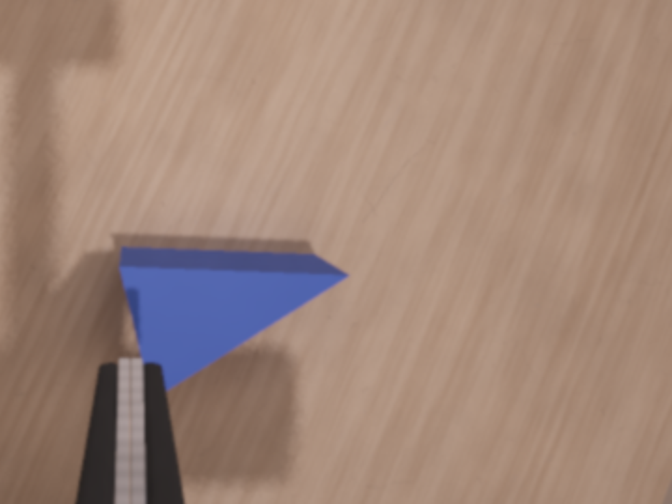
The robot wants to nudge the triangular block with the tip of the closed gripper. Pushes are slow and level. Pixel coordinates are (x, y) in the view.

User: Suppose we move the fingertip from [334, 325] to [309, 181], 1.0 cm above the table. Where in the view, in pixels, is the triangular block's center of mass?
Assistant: [201, 298]

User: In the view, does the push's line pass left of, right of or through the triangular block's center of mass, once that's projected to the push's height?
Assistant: Right of it

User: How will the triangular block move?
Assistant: It slides, and turns counterclockwise by about 30° (seen from above).
